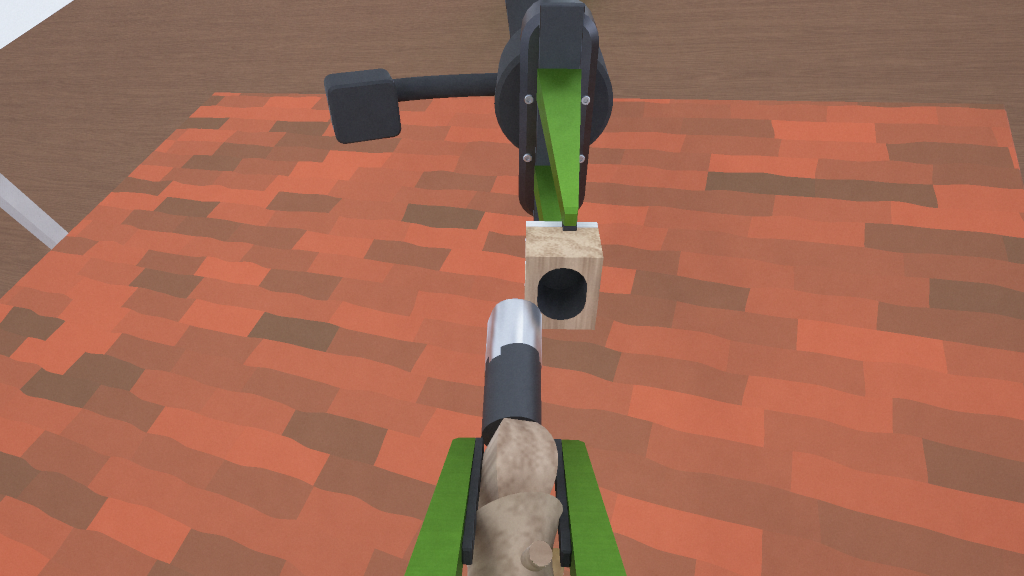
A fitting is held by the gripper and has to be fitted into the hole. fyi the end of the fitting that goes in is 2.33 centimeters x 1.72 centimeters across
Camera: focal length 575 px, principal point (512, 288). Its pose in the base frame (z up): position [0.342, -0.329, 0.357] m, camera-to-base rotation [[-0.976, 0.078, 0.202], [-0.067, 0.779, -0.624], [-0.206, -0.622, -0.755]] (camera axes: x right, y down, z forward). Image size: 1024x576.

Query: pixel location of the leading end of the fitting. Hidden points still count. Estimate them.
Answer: (514, 317)

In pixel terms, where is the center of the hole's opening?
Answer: (561, 294)

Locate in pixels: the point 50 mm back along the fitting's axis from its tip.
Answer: (510, 455)

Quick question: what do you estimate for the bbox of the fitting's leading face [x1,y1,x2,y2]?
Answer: [489, 298, 539, 335]

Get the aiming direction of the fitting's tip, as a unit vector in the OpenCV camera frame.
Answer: [0.02, -0.78, 0.63]

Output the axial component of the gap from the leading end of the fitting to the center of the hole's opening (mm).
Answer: 9.6 mm

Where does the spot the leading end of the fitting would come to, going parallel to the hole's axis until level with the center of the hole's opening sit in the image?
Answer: (514, 300)

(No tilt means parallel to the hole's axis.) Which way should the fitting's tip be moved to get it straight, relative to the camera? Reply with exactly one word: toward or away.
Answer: away

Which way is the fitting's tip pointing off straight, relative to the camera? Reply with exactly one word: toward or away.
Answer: toward

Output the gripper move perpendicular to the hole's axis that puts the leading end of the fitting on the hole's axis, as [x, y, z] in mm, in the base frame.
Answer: [-17.1, -1.4, -0.6]

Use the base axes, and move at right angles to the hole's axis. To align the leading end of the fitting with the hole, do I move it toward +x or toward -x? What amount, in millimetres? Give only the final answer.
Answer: -x, 17.1 mm

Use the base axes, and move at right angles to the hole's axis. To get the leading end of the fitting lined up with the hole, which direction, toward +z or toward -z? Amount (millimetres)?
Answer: -z, 0.6 mm

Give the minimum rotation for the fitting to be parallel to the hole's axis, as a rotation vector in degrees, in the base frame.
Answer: [14, 1, 3]

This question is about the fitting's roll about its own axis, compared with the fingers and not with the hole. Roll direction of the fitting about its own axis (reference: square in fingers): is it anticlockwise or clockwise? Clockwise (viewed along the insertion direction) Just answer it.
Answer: clockwise

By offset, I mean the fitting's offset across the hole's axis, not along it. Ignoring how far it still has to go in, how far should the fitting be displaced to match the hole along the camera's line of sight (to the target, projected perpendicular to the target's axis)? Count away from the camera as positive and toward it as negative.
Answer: -2.2 mm

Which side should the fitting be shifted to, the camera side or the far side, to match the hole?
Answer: The camera side, 2.2 mm.

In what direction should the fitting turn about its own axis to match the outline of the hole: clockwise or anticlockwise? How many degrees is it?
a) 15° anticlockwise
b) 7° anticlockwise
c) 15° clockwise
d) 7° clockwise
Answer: a

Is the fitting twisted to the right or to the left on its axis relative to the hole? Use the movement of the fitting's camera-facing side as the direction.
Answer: right

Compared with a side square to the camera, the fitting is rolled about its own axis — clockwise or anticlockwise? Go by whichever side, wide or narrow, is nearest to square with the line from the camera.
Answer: clockwise
